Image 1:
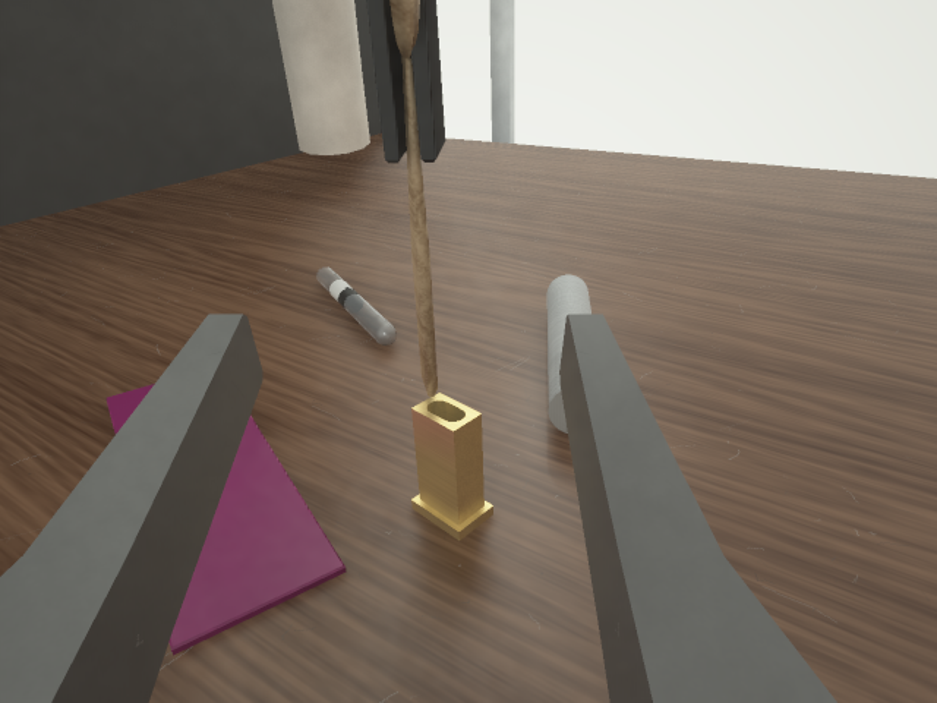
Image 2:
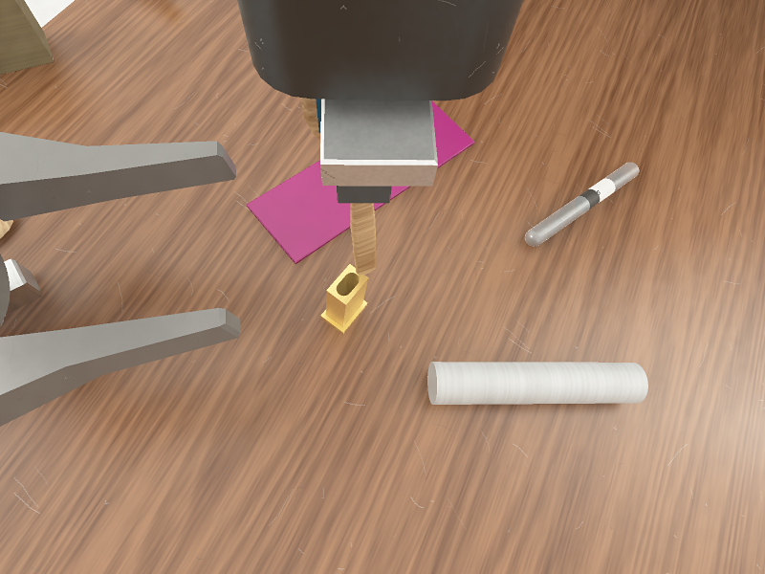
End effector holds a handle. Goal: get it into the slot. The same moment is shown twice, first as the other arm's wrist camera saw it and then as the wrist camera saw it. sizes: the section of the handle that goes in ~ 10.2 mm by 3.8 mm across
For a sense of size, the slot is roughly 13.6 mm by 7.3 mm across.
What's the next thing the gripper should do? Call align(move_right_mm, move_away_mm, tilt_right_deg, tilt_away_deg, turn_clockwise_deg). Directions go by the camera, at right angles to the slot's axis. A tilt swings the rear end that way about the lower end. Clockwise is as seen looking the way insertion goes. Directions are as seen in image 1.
align(4.4, -9.8, 0, 7, -31)
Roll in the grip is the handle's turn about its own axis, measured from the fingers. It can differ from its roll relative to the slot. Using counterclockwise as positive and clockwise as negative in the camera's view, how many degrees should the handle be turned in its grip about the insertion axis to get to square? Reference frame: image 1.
-20.5°
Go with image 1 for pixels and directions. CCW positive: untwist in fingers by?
-20.5°
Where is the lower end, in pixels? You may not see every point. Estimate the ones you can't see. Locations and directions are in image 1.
x=430, y=391
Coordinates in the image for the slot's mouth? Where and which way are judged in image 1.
x=446, y=410
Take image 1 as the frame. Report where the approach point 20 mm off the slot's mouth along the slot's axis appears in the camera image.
x=442, y=352
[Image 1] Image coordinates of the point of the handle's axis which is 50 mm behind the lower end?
x=420, y=244
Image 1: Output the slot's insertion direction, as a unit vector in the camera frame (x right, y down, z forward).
[0.04, 0.88, 0.47]
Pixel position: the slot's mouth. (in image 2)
x=347, y=284
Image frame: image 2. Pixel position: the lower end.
x=366, y=271
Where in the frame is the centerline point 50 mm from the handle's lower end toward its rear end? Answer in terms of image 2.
x=362, y=222
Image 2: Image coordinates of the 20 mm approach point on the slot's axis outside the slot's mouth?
x=350, y=266
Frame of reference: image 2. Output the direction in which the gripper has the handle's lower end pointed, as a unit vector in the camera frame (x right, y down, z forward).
[0.00, 0.35, 0.94]
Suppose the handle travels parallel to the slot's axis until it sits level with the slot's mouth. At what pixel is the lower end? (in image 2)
x=365, y=272
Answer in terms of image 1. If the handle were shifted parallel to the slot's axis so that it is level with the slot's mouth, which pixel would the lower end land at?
x=430, y=394
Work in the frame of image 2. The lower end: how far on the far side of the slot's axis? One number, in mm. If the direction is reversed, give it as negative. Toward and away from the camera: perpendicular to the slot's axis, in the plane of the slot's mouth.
7.5
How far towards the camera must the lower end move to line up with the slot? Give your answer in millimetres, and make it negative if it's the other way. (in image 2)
7.5
